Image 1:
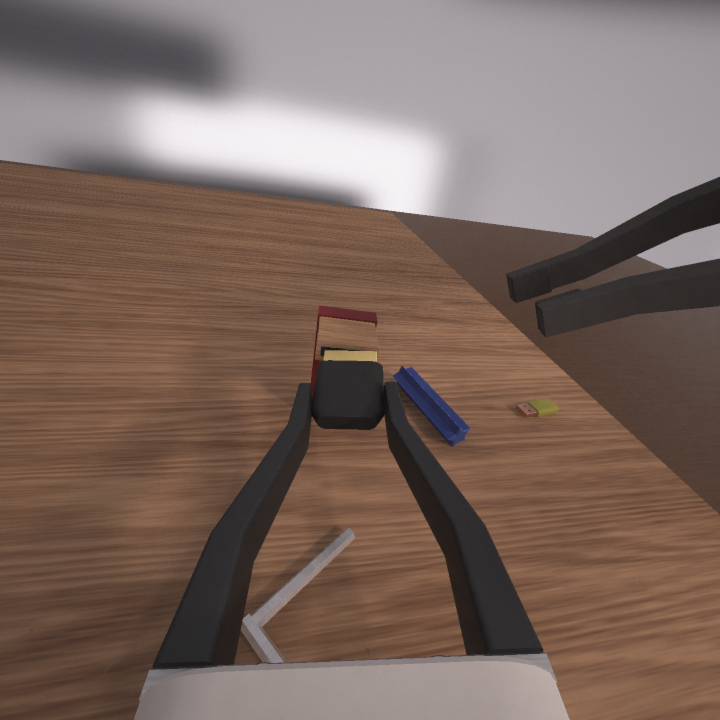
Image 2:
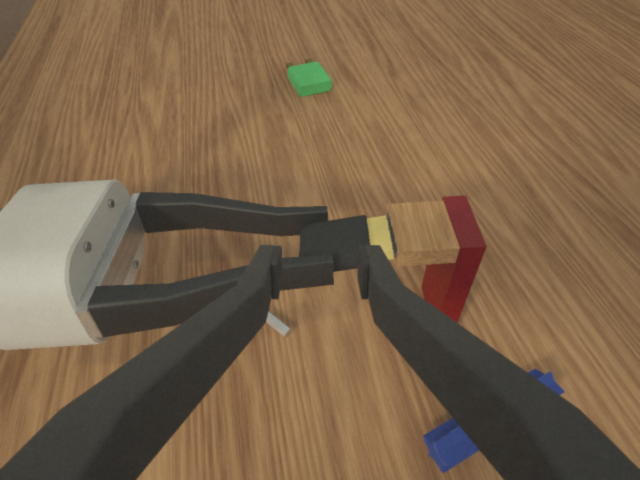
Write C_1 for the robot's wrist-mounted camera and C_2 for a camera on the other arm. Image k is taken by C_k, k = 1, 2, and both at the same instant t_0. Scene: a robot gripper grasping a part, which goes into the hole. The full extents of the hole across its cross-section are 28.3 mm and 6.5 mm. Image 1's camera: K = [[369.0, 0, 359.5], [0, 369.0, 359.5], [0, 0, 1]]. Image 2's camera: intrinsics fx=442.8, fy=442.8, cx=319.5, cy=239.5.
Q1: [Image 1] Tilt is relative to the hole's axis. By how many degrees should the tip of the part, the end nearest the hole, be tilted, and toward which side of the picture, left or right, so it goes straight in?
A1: 3° to the left
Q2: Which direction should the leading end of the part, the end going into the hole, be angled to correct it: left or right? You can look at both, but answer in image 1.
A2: left
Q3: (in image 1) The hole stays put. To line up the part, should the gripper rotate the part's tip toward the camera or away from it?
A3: Rotate the tip 9° away from the camera.
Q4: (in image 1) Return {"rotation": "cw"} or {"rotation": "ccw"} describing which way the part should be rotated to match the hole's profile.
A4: {"rotation": "cw"}
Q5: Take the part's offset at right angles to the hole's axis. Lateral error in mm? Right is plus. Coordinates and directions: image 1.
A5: 2.2 mm
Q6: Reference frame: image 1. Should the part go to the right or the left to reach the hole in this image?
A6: The left
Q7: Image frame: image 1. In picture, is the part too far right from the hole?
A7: Yes
